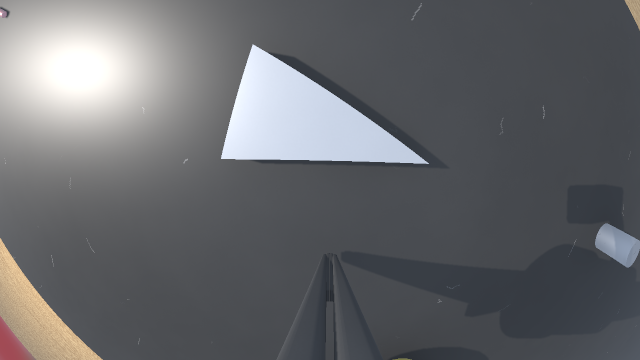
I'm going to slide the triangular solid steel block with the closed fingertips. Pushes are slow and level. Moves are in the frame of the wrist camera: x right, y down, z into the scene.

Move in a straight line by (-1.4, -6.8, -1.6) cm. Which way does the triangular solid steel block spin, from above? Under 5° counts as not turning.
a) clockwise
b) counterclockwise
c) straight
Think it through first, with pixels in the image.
The push goes from (329, 258) to (300, 121).
In the image, it goes mostly up.
The center of mass is at (301, 120).
The push's line passes through the center of mass.
Pushing up, through the center of mass, slides it with almost no turn.
Answer: c

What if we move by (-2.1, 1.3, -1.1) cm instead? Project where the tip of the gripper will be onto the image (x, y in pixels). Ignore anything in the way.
(287, 289)

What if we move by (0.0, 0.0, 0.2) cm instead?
(329, 257)

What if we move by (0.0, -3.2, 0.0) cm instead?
(329, 197)

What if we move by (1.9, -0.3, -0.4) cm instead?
(366, 253)
